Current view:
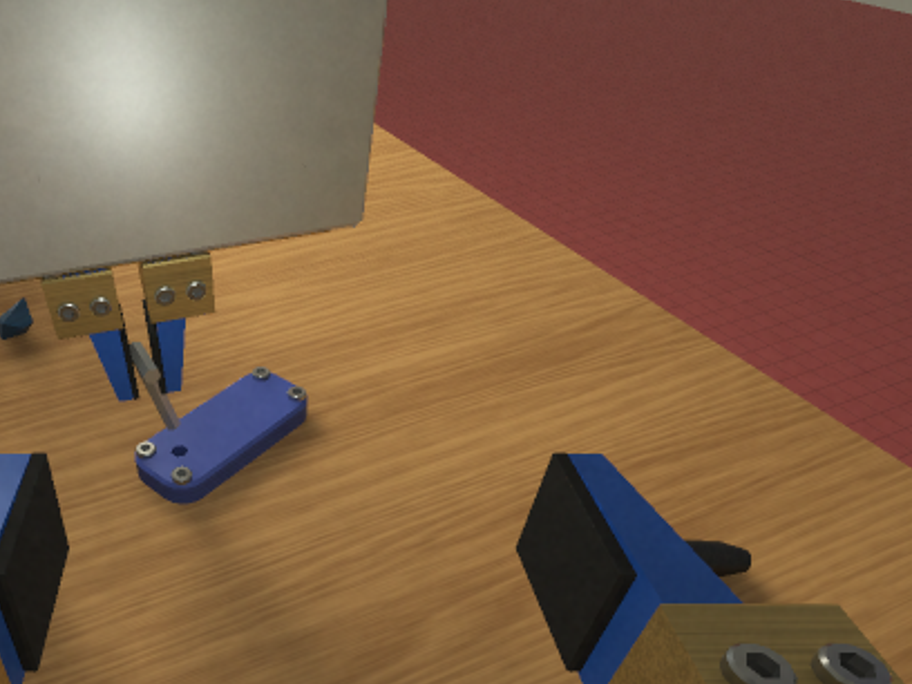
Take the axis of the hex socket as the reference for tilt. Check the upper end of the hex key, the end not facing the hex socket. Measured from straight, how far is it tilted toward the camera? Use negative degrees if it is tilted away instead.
7°
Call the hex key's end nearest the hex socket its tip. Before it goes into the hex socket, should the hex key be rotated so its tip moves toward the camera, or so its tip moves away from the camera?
It should be rotated so its tip moves toward the camera.
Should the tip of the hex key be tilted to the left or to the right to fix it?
The tip should be tilted to the left.
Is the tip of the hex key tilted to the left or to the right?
The tip is tilted to the right.
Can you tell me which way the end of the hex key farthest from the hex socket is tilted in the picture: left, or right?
Left
